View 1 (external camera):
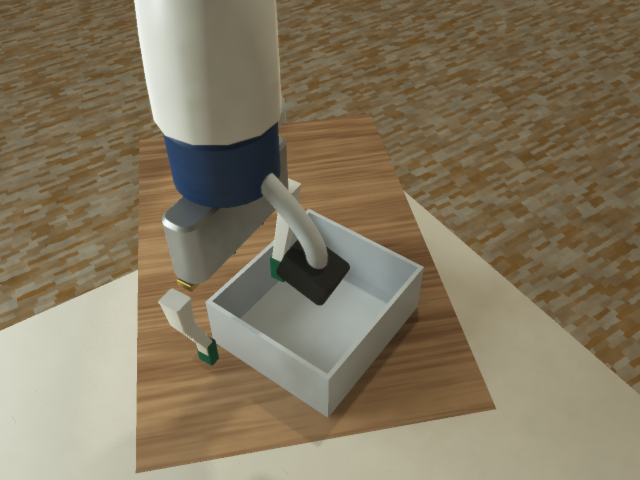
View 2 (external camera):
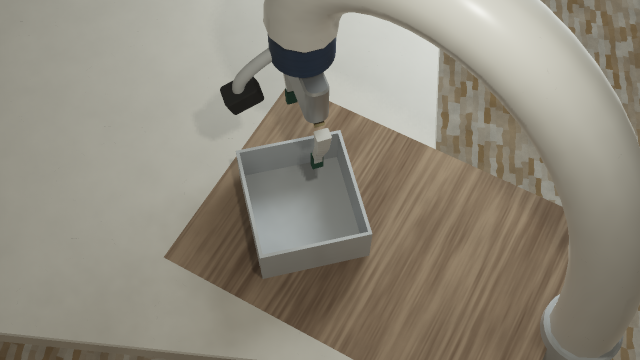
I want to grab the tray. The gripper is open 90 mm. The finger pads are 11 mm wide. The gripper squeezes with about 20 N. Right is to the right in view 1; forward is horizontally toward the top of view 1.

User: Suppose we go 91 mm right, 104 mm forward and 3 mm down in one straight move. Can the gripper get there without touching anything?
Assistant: Yes.
